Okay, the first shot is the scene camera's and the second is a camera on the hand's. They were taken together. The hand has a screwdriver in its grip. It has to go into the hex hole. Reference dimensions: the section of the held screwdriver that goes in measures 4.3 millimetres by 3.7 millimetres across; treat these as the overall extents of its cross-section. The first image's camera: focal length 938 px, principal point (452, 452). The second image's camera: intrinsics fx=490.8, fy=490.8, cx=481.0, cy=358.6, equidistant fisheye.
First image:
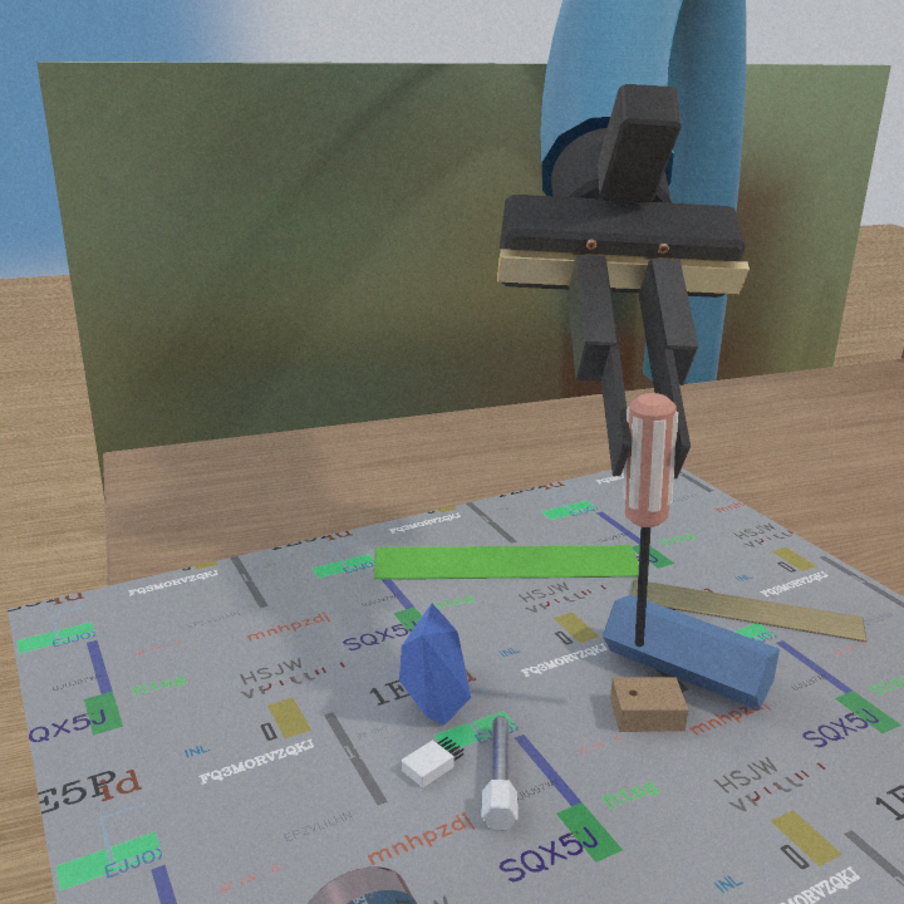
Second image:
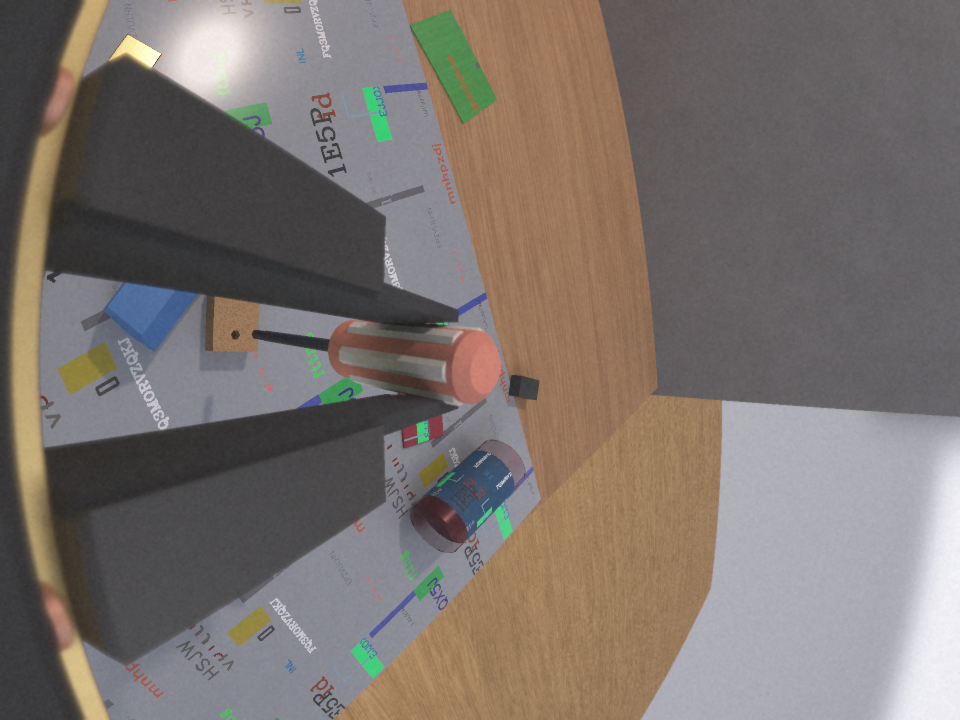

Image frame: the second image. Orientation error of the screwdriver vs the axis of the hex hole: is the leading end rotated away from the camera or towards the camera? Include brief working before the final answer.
If it were straight, the screwdriver would be seen about 23° from end-on
It's seen about 26° from end-on
Its rear end leans 26 - 23 = 3° away from the camera, so its leading end points towards the camera
Final answer: Towards

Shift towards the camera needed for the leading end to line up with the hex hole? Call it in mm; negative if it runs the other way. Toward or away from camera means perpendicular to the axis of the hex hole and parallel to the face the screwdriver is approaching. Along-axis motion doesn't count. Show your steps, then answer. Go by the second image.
The second image: leading end at (255, 334), hex hole at (235, 334)
The first image: leading end at (639, 644), hex hole at (633, 692)
Let g be the gap along the axis, d the offset away from the second image's camera, and s the offset downward in the second image
s ≈ -0.4 mm
In the second image it looks 8.7 mm out along the axis: 0.36 g + 0.93 d = 8.7
In the first image it looks 21.6 mm out along the axis: 0.79 g - 0.59 d - 0.18 s = 21.6
Solving: g = 26.6 mm, d = -0.9 mm
Final answer: -0.9

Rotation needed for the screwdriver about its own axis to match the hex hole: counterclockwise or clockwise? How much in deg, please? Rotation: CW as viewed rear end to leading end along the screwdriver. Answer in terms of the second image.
Hard to tell from this view: probably between 6 degrees clockwise and 23 degrees counterclockwise. A closer look or another angle would help.

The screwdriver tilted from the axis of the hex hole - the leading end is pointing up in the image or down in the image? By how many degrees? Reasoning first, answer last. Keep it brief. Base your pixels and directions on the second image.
Leading end at (255, 334)
50 mm back along its center line: (318, 343)
If it were straight, that would be at (312, 334)
The difference has a component of 9.5 px down in the image
At about 2.94 px/mm, that's 9.5 / 2.94 = 3.2 mm
Its rear end leans asin(3.2 / 50) = 4° that way, so its leading end points up in the image
Final answer: 4 degrees up
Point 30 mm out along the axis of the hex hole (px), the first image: (639, 639)
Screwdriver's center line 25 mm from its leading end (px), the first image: (641, 599)
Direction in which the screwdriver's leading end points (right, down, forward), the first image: [0.05, 0.89, 0.46]
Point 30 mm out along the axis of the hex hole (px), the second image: (260, 335)
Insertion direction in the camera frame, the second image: [-0.76, -0.04, 0.65]
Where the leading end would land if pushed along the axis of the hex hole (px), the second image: (233, 334)
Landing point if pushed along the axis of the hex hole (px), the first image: (633, 691)

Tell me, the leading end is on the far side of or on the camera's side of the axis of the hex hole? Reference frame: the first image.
Far side
